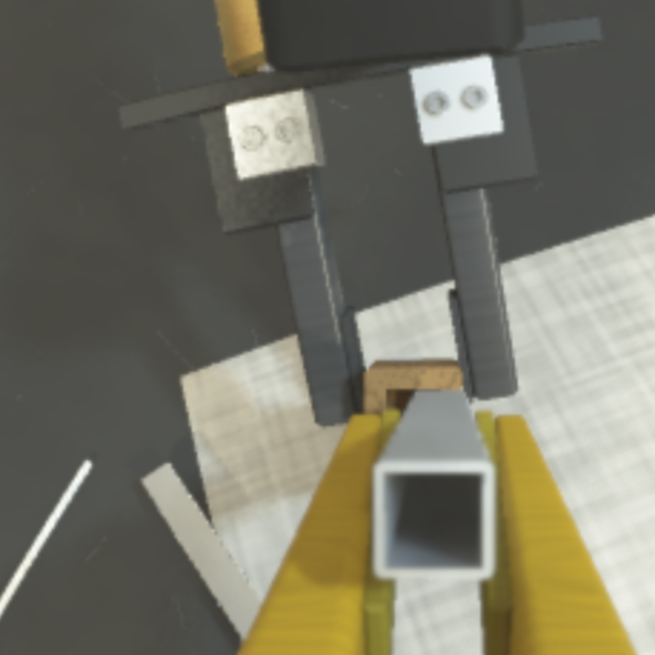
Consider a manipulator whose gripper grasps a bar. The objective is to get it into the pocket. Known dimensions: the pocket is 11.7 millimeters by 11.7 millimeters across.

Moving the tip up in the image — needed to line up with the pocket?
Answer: No
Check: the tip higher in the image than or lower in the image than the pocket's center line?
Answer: Higher
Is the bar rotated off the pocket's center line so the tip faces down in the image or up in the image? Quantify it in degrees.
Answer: Down, 3.1°
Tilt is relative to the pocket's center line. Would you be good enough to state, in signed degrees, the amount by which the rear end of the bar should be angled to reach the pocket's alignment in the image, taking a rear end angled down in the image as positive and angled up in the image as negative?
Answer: +3.1°
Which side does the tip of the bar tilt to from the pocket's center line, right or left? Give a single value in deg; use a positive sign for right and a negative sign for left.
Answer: 0.4
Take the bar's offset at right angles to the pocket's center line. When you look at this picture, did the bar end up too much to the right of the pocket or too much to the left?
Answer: right
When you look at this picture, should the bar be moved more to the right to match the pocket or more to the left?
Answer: left
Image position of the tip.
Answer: x=440, y=416
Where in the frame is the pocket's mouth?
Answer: x=413, y=415
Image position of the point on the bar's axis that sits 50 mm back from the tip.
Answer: x=438, y=444
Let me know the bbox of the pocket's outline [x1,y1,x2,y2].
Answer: [385, 388, 440, 442]
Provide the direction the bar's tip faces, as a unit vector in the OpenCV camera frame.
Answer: [0.01, -0.13, 0.99]
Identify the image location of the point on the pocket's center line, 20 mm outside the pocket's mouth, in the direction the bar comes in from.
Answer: x=410, y=429
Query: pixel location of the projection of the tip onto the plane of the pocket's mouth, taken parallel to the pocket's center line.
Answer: x=439, y=405
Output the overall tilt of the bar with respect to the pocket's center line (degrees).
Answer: 3.1°
